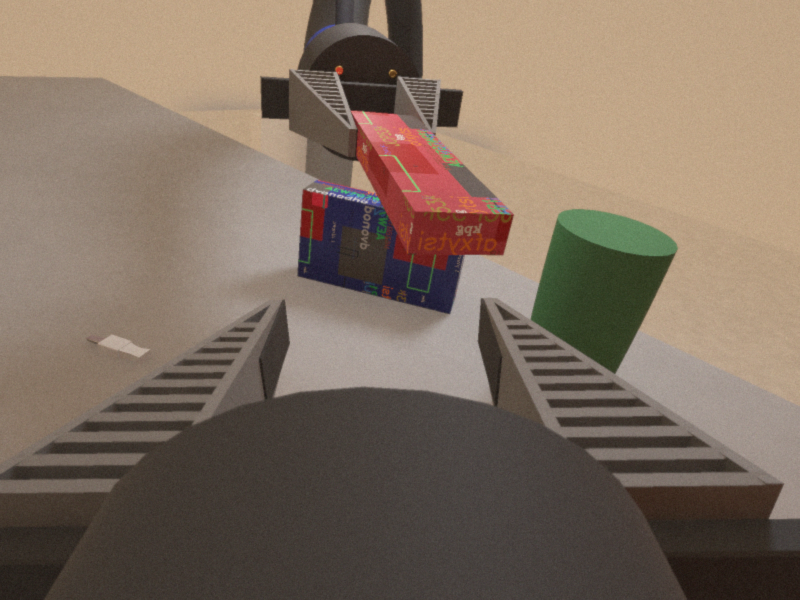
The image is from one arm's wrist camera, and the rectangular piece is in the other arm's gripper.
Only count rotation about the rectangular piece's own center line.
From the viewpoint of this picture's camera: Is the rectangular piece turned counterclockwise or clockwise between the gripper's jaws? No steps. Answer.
clockwise
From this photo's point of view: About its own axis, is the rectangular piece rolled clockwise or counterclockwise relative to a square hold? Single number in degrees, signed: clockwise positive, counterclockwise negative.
1.6
